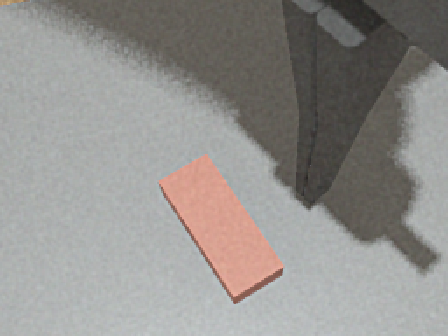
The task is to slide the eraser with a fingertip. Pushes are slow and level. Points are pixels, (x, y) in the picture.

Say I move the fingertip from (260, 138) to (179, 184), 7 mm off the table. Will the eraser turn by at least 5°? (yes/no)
yes

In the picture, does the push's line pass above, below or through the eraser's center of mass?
Above it

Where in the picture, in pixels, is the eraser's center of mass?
(220, 228)

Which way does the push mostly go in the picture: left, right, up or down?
left
